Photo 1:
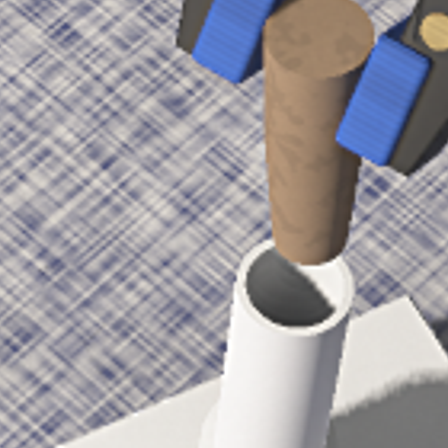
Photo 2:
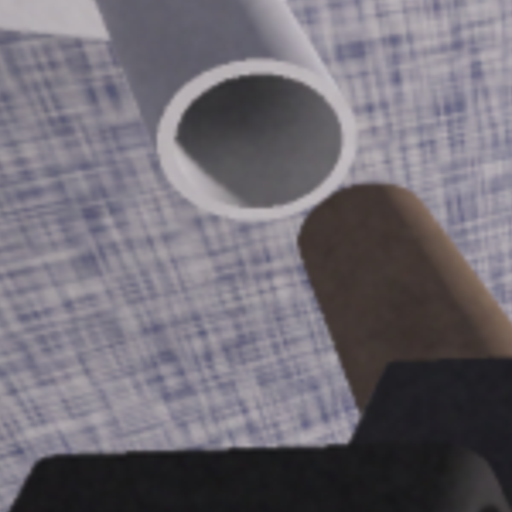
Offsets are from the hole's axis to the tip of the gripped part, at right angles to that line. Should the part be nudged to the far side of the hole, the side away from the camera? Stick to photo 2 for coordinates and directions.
Yes
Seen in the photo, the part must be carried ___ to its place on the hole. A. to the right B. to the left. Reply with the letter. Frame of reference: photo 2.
B
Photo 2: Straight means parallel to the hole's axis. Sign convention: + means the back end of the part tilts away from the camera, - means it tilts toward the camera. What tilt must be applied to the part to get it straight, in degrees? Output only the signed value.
-4
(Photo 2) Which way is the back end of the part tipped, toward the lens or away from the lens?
Away from the lens
